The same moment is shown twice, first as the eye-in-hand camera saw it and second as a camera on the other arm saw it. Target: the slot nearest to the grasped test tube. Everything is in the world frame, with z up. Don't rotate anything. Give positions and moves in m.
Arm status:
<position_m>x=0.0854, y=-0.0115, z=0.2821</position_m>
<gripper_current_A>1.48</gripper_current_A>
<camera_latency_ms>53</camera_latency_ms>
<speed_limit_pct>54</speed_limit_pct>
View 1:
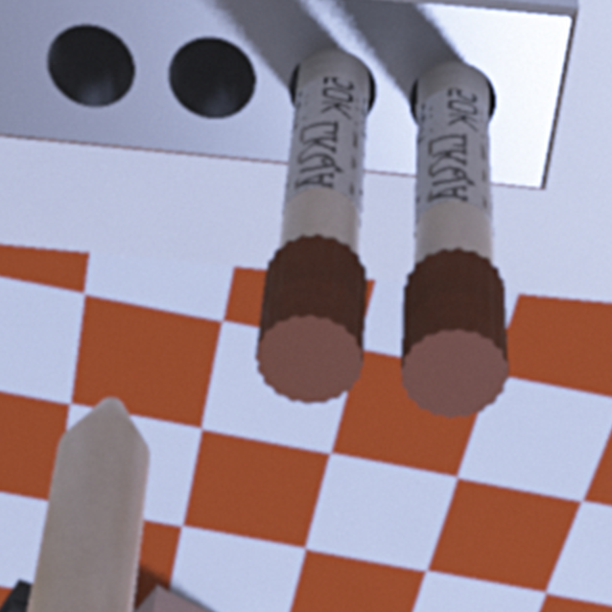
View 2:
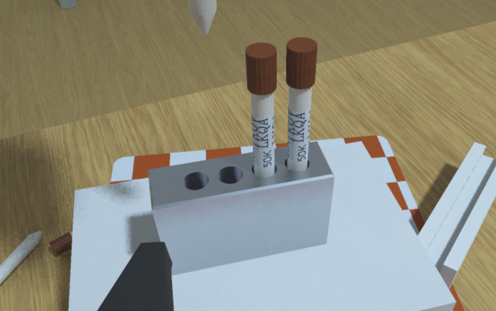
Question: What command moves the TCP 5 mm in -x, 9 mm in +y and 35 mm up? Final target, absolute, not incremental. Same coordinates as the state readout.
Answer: x=0.0804, y=-0.0025, z=0.3171

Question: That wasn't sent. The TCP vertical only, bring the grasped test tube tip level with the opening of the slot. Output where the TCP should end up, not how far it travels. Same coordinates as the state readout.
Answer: x=0.0854, y=-0.0115, z=0.2169

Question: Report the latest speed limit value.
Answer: 54%
